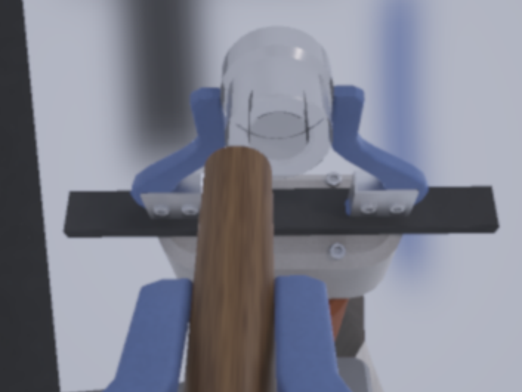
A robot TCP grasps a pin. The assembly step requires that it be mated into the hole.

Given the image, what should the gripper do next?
Move the pin 7.2 mm right and 8.6 mm away from the camera. Then push it straight in.
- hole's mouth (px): x=278, y=139
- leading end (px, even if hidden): x=238, y=167
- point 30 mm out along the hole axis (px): x=283, y=261
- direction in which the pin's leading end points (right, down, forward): [-0.01, -0.67, 0.74]
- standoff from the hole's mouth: 17.5 mm
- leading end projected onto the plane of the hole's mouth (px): x=240, y=103
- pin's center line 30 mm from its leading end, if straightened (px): x=232, y=324
